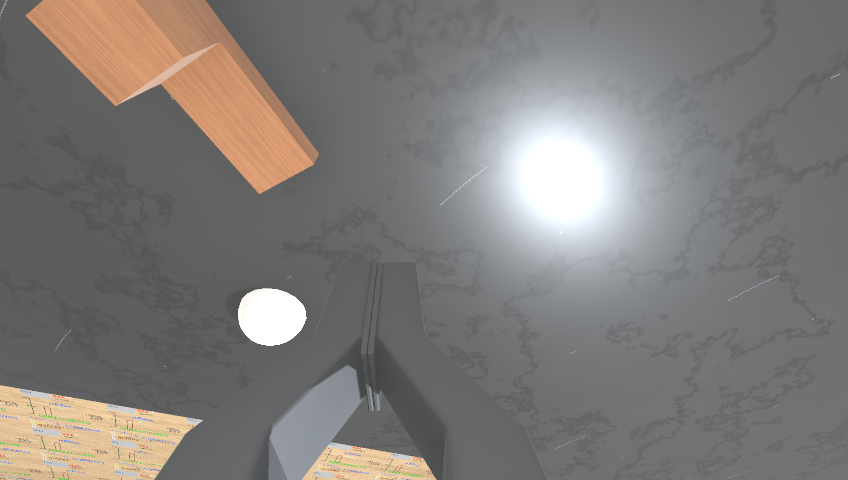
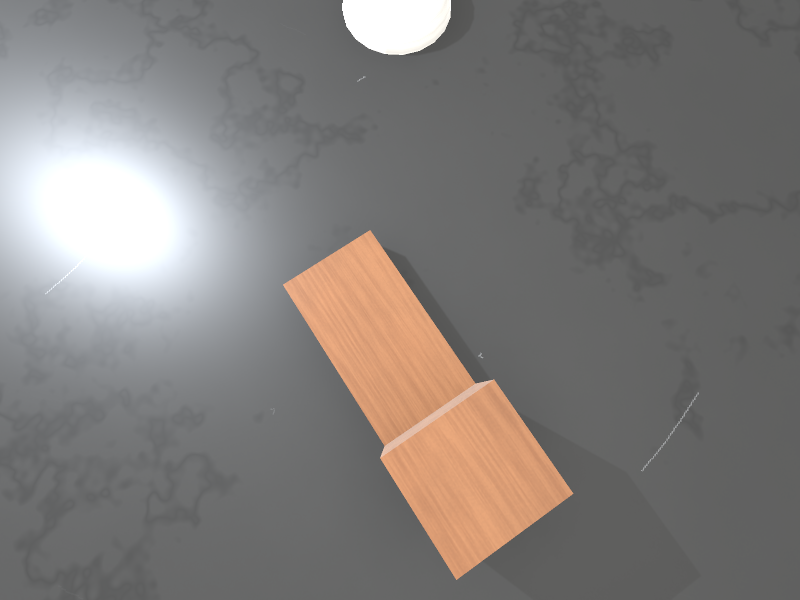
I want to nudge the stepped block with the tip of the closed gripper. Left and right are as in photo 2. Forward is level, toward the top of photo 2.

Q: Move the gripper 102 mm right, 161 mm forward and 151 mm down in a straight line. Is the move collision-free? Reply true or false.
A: false
